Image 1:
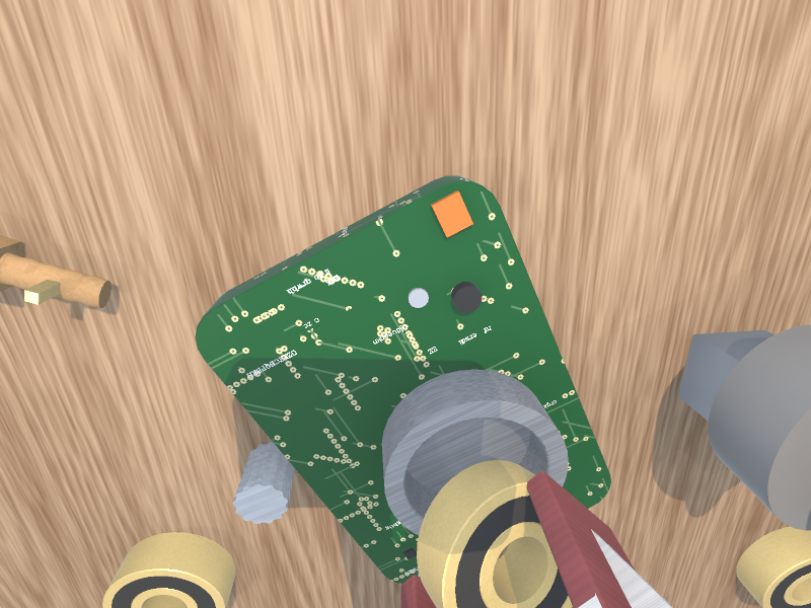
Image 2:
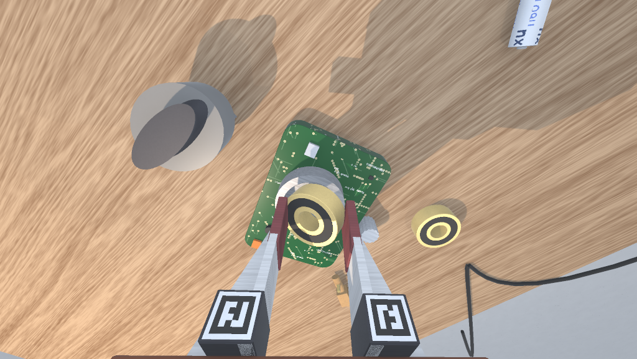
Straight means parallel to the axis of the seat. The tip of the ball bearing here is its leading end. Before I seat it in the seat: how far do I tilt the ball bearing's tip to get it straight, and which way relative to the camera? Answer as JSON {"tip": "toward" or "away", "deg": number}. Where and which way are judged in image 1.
{"tip": "toward", "deg": 15}

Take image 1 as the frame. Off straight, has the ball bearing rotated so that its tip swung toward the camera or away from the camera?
Away from the camera

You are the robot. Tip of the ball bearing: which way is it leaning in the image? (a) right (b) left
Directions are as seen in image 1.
b

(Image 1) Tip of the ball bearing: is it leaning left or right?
Left.

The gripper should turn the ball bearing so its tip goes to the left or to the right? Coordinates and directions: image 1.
So the tip goes to the right.

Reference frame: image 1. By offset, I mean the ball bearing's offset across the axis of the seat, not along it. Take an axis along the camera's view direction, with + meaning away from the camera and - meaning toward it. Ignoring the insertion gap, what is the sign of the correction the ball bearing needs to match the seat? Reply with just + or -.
-

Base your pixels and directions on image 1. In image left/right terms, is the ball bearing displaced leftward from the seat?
Yes

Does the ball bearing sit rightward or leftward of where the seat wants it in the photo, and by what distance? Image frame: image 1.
Leftward, 2.2 mm

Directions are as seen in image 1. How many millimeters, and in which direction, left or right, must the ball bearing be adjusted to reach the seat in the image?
2.2 mm, right
